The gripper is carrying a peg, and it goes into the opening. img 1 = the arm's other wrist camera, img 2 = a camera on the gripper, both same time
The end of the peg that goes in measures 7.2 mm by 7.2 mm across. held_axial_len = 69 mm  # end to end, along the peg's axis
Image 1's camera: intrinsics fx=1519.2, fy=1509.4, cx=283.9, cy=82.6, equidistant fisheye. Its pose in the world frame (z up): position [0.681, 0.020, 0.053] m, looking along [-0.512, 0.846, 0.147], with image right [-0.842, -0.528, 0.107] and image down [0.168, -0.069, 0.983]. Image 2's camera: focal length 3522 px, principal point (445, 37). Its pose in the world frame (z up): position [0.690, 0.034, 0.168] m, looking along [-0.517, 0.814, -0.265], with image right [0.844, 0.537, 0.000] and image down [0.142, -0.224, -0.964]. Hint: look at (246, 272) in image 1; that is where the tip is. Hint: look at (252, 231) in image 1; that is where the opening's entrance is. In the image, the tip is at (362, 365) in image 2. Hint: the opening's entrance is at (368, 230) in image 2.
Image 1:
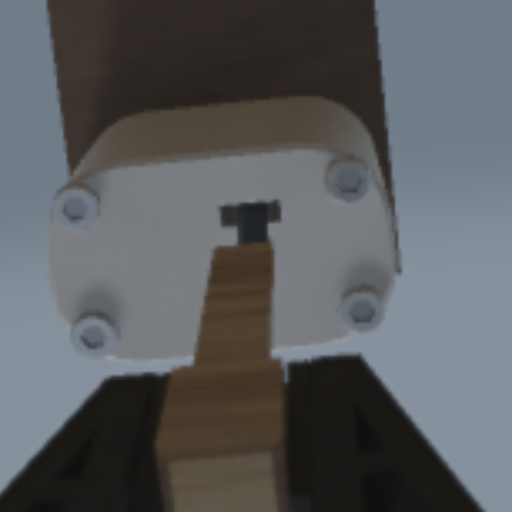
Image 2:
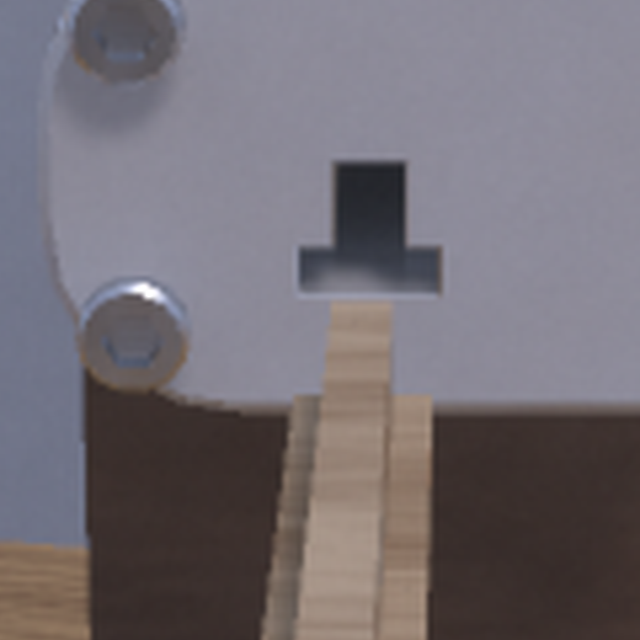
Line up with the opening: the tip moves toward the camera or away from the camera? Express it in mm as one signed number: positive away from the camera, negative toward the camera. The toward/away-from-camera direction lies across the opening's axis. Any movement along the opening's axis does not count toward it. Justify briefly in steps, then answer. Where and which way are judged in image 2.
Image 2: tip at (362, 365), opening at (368, 230)
Image 1: tip at (246, 272), opening at (252, 231)
Let g be the gap along the axis, d the offset away from image 2's camera, and s the offset to the right in image 2
s ≈ 0.2 mm
In image 2 it looks 7.0 mm out along the axis: 0.32 g + 0.95 d = 7.0
In image 1 it looks 5.0 mm out along the axis: 0.25 g - 0.96 d + 0.14 s = 5.0
Solving: g = 21.0 mm, d = 0.3 mm
Answer: -0.3
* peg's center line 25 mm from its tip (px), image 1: (240, 335)
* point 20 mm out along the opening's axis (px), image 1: (248, 271)
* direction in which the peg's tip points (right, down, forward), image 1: [0.00, -0.15, 0.99]
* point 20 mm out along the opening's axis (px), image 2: (360, 351)
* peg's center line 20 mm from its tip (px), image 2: (350, 518)
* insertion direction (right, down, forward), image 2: [0.00, -0.27, 0.96]
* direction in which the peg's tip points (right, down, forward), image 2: [0.01, -0.27, 0.96]
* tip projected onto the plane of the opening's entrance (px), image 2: (371, 234)
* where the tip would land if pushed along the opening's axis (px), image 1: (251, 230)
